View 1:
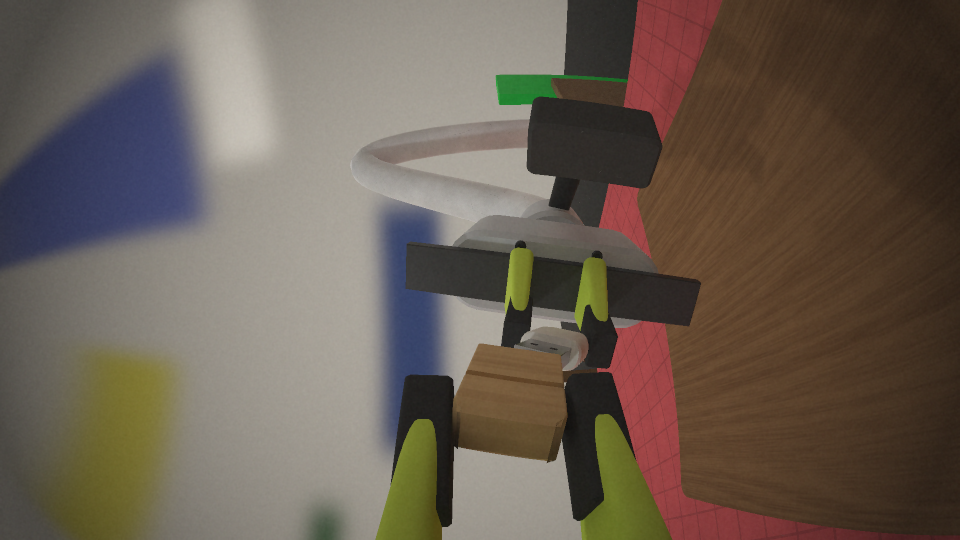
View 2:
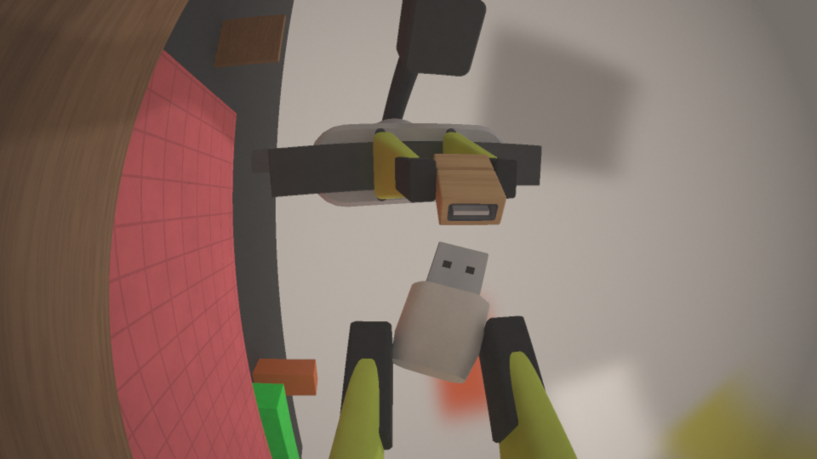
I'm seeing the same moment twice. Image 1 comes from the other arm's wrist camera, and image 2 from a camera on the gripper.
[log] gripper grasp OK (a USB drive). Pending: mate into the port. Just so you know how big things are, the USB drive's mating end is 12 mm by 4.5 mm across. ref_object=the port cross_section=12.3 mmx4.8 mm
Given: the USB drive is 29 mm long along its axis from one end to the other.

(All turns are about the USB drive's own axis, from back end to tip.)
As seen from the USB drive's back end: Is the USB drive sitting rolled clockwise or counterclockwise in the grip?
counterclockwise
